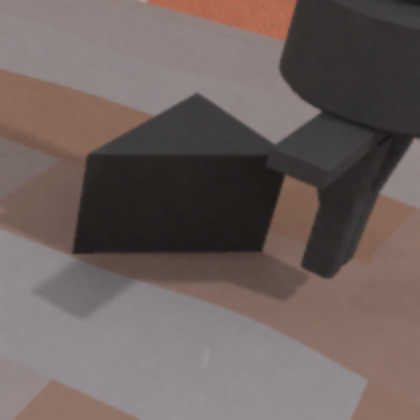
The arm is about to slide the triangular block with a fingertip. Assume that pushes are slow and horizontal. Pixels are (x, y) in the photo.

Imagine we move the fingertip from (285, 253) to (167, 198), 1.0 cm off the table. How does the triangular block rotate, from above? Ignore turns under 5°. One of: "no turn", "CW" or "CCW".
CCW
